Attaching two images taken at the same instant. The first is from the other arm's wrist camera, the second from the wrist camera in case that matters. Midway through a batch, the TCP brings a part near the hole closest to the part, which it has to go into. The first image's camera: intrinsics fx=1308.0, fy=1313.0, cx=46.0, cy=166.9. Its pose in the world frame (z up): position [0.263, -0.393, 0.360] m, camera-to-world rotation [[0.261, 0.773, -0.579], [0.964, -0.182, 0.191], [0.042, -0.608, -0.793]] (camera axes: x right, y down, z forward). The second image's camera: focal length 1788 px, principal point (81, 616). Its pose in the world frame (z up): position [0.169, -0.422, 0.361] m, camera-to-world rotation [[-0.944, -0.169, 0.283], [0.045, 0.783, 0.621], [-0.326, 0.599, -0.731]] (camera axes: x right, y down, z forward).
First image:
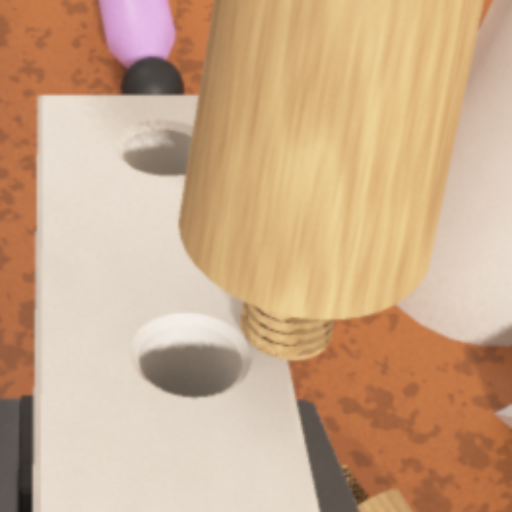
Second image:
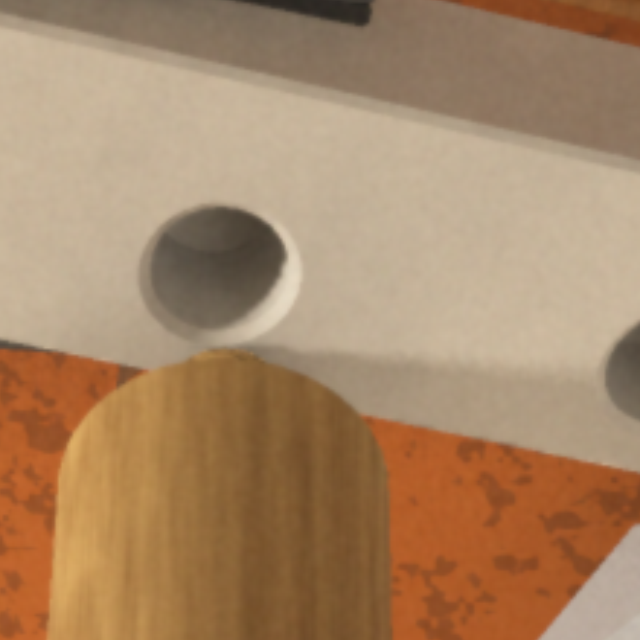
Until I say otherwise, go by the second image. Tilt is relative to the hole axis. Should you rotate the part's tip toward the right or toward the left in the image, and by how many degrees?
Toward the left, 2°
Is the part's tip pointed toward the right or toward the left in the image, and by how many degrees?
Toward the right, 2°
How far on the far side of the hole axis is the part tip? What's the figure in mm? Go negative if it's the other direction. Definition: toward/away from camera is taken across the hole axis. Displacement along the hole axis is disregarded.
11
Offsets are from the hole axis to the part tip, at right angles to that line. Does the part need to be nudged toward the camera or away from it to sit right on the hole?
Toward it
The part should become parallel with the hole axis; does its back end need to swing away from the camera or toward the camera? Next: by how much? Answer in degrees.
0°
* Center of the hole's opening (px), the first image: (190, 353)
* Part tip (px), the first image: (285, 328)
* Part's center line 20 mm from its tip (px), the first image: (312, 181)
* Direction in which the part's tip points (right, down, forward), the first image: [-0.02, 0.79, 0.61]
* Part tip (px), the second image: (224, 396)
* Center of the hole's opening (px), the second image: (219, 275)
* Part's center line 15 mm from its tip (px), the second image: (222, 508)
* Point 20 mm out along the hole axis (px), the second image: (226, 421)
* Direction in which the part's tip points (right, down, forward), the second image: [0.07, -0.66, 0.75]
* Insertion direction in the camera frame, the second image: [0.03, -0.65, 0.76]
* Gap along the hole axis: 1 mm
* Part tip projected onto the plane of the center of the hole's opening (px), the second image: (224, 392)
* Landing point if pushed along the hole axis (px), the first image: (284, 332)
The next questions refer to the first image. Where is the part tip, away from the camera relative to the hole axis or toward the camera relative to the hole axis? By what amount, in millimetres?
5 mm away
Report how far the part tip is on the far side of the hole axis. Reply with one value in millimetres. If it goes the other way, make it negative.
5
